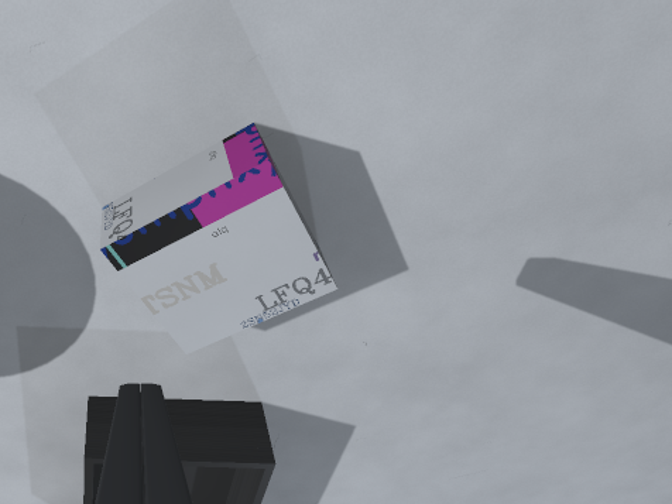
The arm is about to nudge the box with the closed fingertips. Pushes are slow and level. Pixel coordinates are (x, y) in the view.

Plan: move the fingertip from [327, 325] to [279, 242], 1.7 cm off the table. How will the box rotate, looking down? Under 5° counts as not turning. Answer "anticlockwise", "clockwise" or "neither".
anticlockwise
